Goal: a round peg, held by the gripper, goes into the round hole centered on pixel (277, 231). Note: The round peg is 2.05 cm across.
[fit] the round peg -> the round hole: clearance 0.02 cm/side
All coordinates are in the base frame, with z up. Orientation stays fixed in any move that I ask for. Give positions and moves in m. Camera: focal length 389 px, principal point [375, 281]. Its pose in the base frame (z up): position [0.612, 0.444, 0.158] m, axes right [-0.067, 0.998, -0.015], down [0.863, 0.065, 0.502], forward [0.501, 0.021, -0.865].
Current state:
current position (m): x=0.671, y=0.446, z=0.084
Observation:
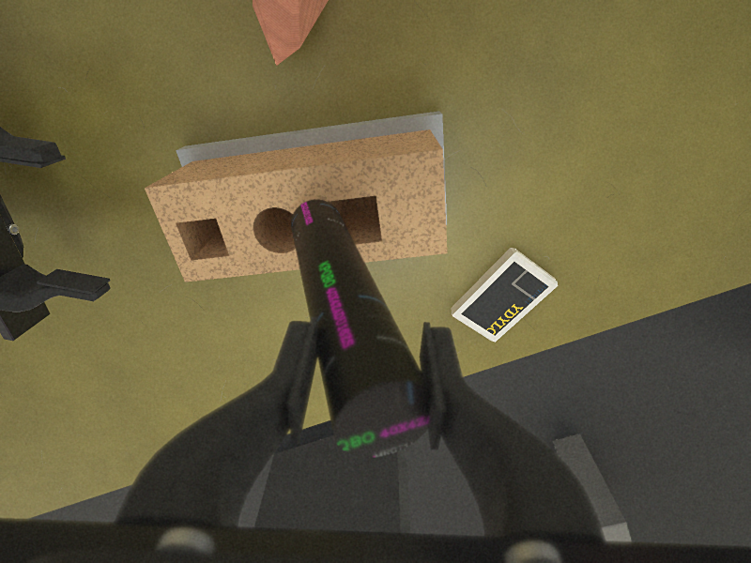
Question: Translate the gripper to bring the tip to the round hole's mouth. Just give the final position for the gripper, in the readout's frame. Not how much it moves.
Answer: x=0.677, y=0.429, z=0.080
